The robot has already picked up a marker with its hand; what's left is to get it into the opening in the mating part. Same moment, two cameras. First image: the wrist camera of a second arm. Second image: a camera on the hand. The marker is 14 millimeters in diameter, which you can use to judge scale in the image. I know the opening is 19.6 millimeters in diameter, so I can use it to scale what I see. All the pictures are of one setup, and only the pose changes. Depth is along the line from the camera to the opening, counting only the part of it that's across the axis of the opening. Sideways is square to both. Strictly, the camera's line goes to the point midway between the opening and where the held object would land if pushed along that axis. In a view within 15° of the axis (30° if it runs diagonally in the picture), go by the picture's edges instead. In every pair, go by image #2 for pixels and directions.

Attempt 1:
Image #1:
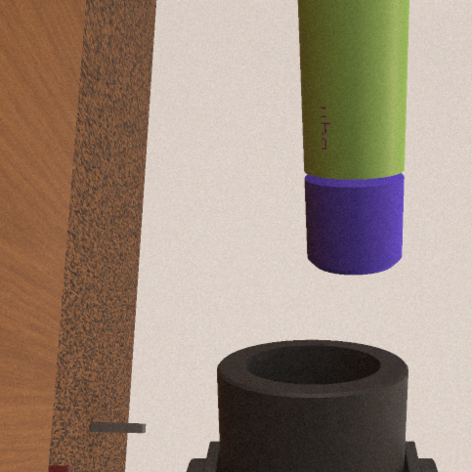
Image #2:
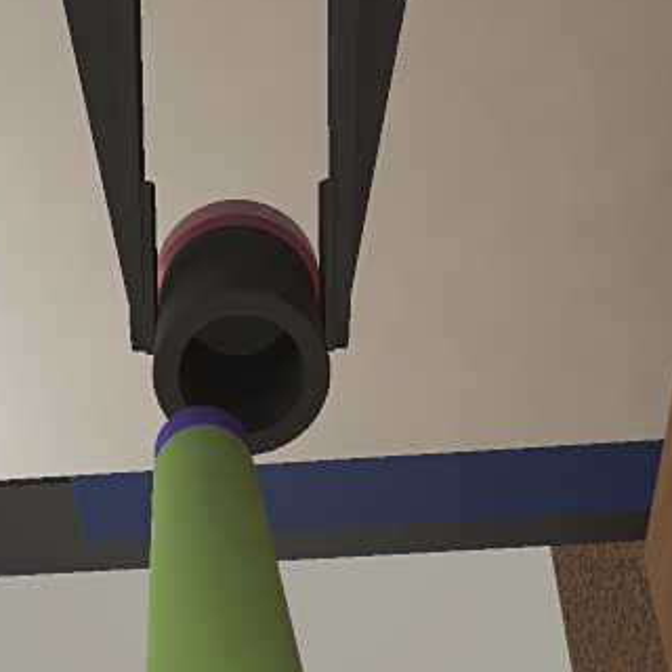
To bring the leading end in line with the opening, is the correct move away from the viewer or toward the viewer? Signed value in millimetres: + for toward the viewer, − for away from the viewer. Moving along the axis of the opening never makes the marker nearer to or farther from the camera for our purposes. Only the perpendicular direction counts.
6

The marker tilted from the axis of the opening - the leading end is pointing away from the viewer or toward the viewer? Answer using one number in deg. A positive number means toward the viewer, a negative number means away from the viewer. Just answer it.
-10.2

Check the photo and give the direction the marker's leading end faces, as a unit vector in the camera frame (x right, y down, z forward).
[-0.06, -0.28, 0.96]

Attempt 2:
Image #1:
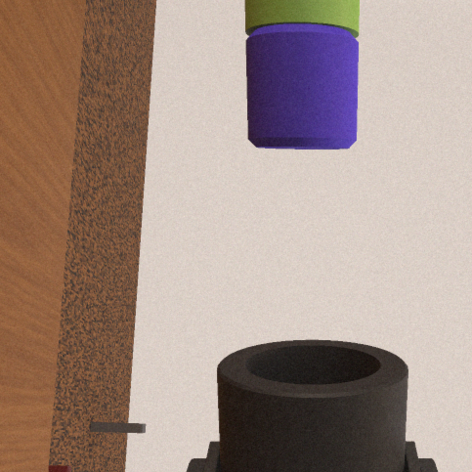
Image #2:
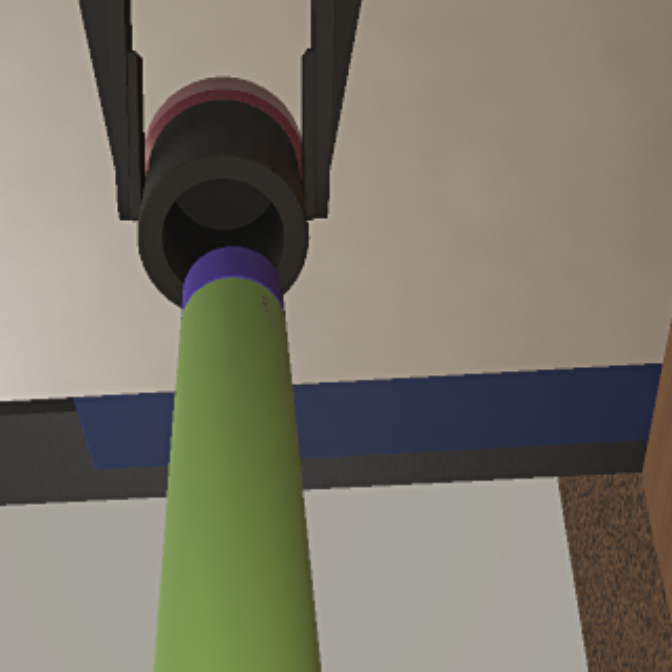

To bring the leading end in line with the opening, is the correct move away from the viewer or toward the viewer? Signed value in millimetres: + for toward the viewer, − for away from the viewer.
-2

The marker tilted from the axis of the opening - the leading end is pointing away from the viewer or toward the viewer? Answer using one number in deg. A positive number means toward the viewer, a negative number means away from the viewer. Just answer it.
-0.1

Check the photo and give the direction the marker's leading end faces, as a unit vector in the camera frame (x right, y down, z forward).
[-0.02, -0.48, 0.87]

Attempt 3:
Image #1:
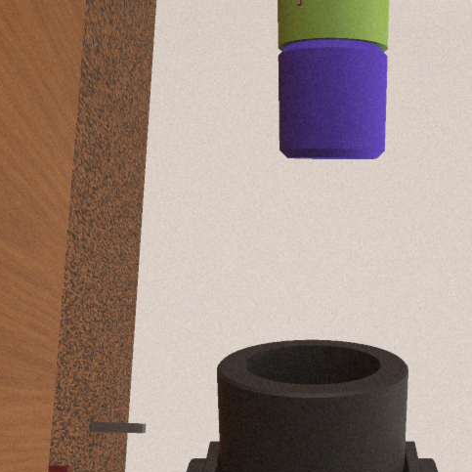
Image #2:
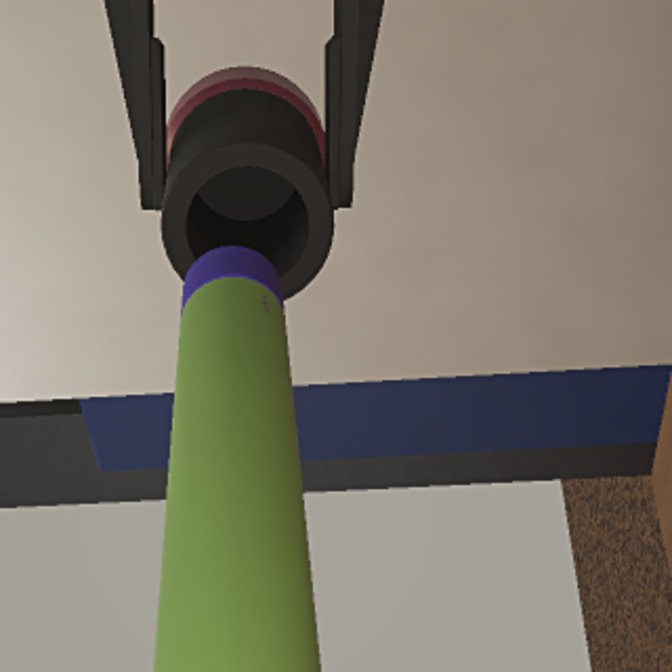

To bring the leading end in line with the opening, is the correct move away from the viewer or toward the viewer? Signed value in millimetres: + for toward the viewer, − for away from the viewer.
0

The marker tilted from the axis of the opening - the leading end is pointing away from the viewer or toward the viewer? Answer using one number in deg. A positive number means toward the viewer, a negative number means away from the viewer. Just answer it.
0.2

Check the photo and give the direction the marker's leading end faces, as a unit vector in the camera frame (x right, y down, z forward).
[-0.02, -0.49, 0.87]

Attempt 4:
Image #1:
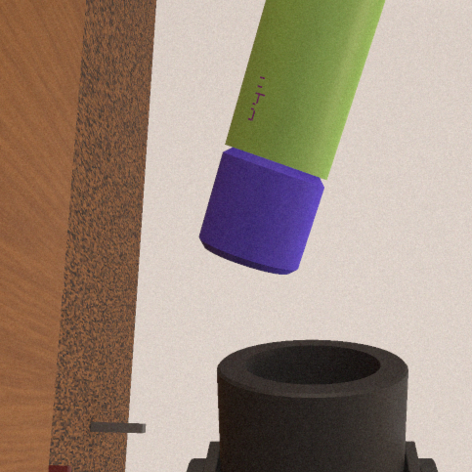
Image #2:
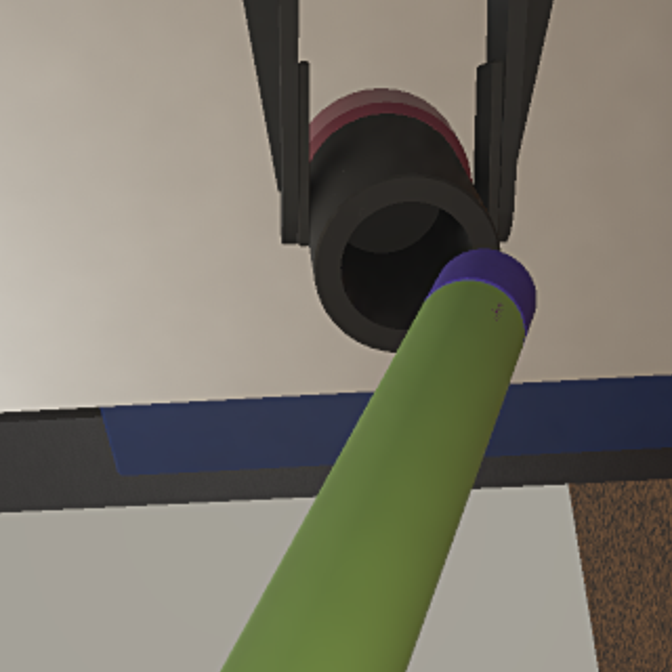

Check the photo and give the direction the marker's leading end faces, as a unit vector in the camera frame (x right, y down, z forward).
[0.29, -0.47, 0.83]

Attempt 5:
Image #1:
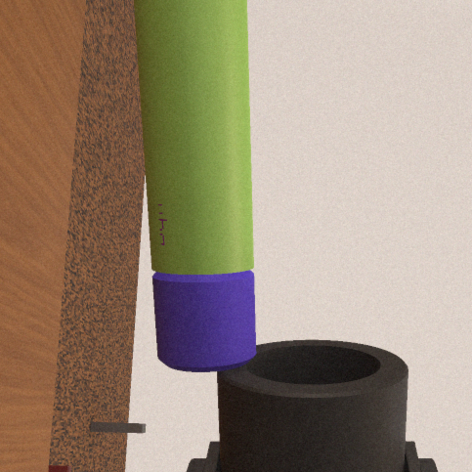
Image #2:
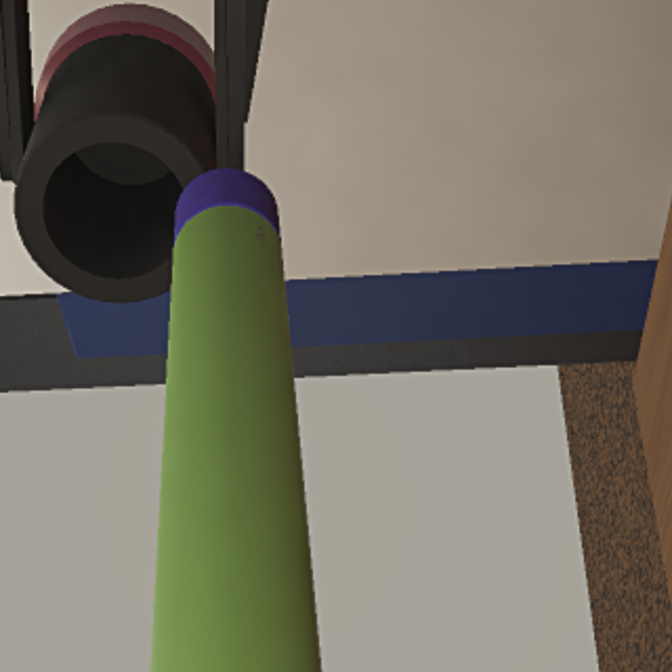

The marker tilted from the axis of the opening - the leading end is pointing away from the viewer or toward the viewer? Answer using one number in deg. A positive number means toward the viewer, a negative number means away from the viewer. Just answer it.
0.7

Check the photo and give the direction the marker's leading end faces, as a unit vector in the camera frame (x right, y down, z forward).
[-0.02, -0.57, 0.82]
